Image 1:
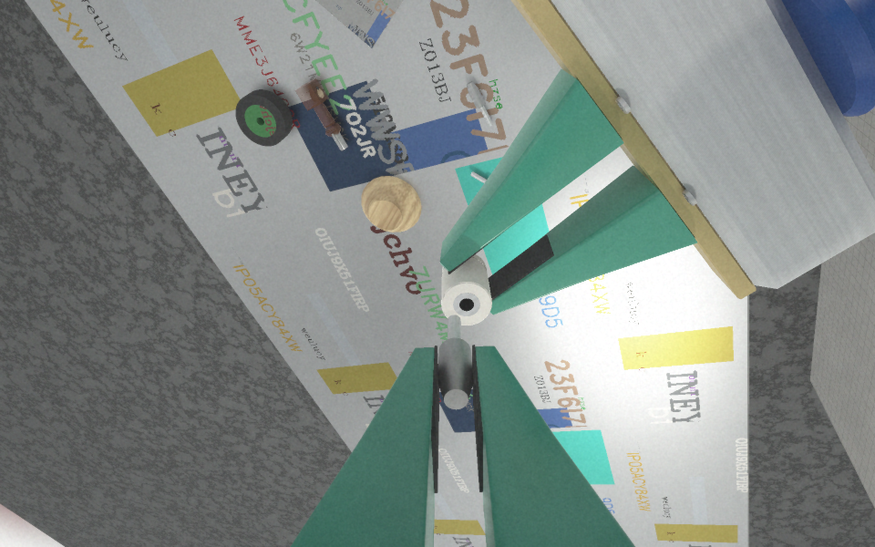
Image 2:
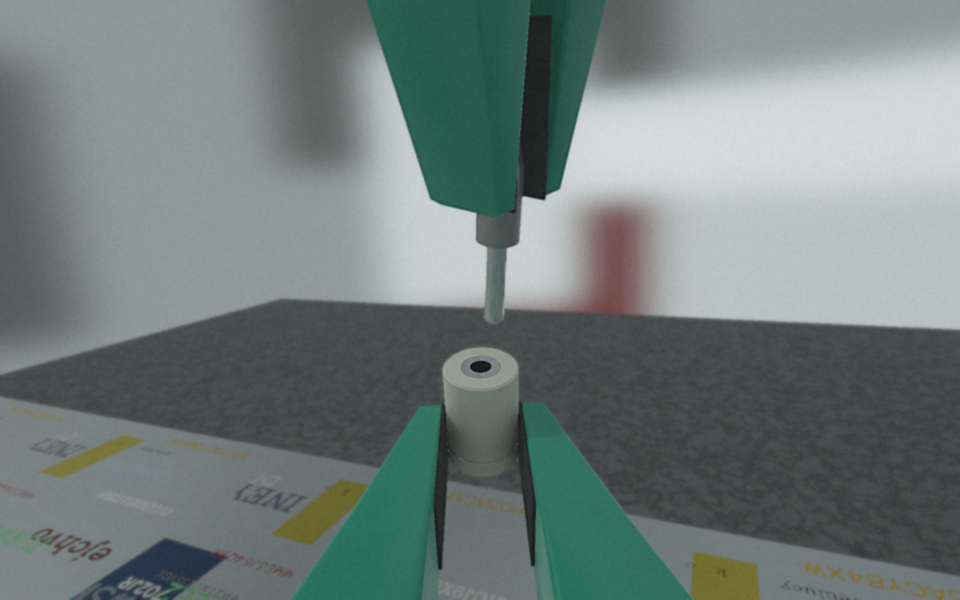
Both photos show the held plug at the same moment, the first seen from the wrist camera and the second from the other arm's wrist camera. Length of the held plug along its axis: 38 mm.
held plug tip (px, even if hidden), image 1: x=454, y=319
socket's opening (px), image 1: x=466, y=304
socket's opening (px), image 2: x=480, y=366
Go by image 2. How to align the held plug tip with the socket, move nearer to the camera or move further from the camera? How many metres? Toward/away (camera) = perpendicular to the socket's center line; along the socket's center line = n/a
nearer, 0.0028 m
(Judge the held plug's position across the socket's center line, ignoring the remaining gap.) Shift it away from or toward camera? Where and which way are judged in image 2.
Toward
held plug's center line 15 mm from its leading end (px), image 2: x=496, y=254
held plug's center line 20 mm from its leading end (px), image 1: x=455, y=356
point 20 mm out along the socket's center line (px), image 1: x=469, y=340
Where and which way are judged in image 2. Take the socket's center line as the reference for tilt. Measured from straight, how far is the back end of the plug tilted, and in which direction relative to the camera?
2.4°, toward the camera
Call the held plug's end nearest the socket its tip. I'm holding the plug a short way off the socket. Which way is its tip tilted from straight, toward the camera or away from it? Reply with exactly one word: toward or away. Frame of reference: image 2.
away
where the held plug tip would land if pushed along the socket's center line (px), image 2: x=494, y=359
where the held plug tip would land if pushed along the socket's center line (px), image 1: x=453, y=303
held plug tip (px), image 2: x=493, y=320
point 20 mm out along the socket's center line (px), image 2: x=478, y=280
